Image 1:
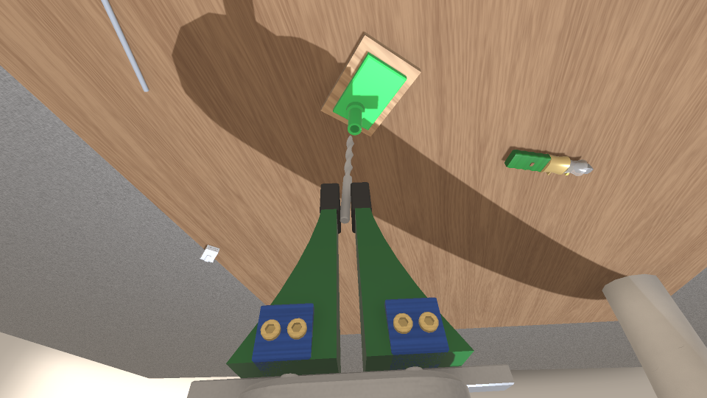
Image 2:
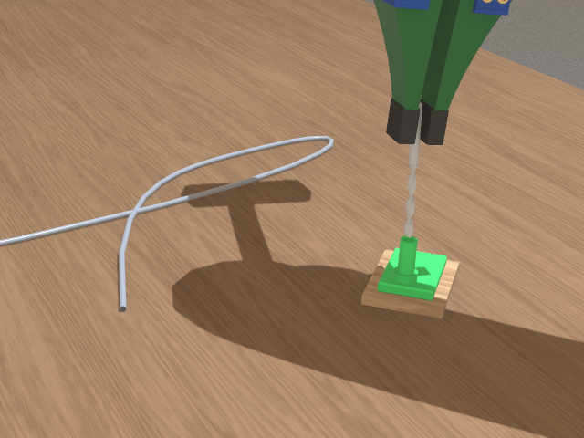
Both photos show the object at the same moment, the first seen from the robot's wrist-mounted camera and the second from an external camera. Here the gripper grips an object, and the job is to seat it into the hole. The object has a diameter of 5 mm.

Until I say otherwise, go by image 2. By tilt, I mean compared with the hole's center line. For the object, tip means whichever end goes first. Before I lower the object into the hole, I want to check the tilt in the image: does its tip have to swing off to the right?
No

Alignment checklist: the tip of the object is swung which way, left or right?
right

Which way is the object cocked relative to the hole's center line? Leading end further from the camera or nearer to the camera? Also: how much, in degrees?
Nearer, 3°

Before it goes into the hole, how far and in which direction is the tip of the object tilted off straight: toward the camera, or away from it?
3° toward the camera

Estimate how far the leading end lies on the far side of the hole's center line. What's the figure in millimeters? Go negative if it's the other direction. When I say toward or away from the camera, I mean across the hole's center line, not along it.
-4.9

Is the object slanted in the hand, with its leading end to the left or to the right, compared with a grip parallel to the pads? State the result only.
Right

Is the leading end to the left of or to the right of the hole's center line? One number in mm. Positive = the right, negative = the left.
-0.6

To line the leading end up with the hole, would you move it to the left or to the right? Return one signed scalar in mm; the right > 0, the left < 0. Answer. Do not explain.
0.6
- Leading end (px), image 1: [350, 138]
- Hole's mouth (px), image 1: [354, 129]
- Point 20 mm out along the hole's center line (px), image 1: [353, 148]
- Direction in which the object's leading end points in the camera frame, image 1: [0.04, -0.70, 0.71]
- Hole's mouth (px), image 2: [409, 239]
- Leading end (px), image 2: [408, 236]
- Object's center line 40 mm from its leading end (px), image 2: [413, 163]
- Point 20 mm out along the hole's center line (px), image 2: [412, 205]
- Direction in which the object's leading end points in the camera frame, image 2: [-0.02, 0.93, 0.36]
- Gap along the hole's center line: 4.2 mm
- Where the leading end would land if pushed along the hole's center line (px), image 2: [407, 243]
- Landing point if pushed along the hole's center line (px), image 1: [350, 134]

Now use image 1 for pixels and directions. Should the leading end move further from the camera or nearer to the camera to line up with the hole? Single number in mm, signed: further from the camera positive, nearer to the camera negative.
-4.4

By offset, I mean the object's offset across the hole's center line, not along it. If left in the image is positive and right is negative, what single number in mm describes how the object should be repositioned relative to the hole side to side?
-2.3 mm
